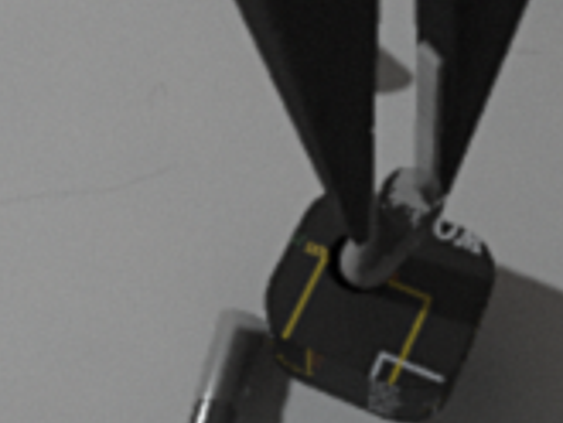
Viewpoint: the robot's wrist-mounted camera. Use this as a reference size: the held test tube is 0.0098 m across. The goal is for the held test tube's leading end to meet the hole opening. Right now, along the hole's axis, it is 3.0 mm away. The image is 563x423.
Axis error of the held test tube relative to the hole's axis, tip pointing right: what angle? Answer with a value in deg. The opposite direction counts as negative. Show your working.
Tip at [366, 263]
30 mm back along its center line: [395, 221]
If it were straight, that would be at [372, 184]
The difference has a component of 25.8 px right
At about 6.37 px/mm, that's 25.8 / 6.37 = 4.1 mm
Its rear end leans asin(4.1 / 30) = 8° that way, so its tip points left
Answer: -8
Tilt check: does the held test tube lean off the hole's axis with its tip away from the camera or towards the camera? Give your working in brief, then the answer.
Tip at [366, 263]
30 mm back along its center line: [395, 221]
If it were straight, that would be at [372, 184]
The difference has a component of 33.5 px towards the camera
At about 5.62 px/mm, that's 33.5 / 5.62 = 6.0 mm
Its rear end leans asin(6.0 / 30) = 12° that way, so its tip points away from the camera
Answer: away
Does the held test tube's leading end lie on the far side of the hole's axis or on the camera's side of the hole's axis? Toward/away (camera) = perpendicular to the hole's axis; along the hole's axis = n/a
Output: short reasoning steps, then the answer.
Tip at [366, 263], hole at [360, 261]
Gap along the axis ≈ 3.0 mm
Pushed straight in, it lands at [366, 269]
Its miss has a component of 7.6 px towards the camera
Scale that way ≈ 4.91 px/mm
Offset = 7.6 / 4.91 = 1.5 mm
Answer: camera's side
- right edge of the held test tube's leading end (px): [390, 265]
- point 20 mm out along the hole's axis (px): [363, 212]
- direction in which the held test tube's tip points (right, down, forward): [-0.18, 0.16, 0.97]
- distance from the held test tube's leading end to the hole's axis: 1.9 mm
